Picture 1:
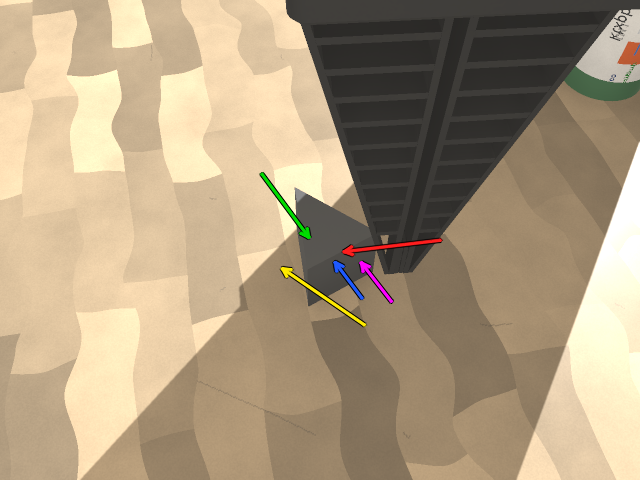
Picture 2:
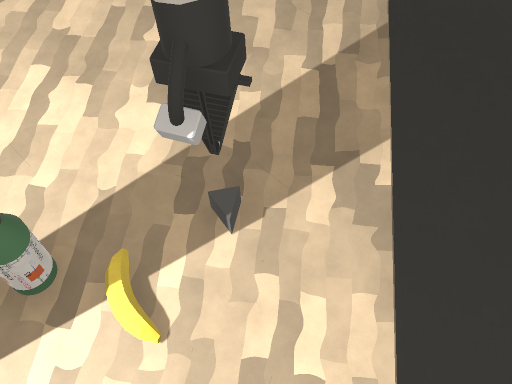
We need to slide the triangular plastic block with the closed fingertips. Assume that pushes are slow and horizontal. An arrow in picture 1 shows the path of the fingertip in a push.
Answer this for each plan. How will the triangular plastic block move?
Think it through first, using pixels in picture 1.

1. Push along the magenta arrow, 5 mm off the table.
Center of mass: (326, 249)
Path: (391, 301) to (361, 262)
Looking along the push, its line passes 15 mm right of the center of mass.
Pushing on the right turns it counterclockwise.
Answer: It slides, and turns counterclockwise by about 25° (seen from above).
